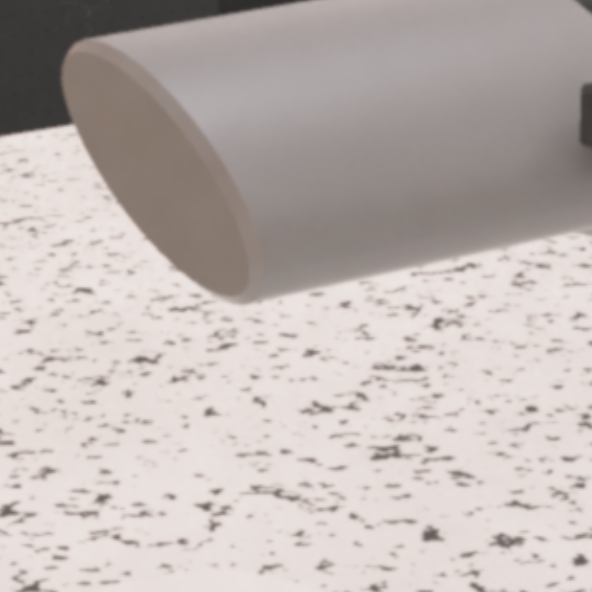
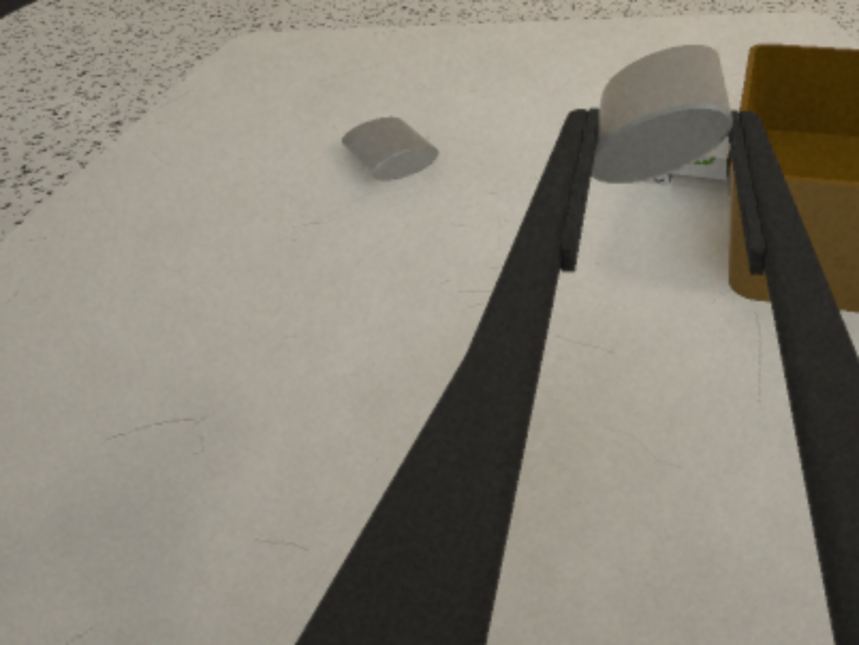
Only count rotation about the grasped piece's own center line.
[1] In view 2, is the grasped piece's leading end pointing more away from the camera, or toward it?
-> away

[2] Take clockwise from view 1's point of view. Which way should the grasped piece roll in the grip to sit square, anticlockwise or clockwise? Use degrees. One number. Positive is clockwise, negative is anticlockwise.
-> -23
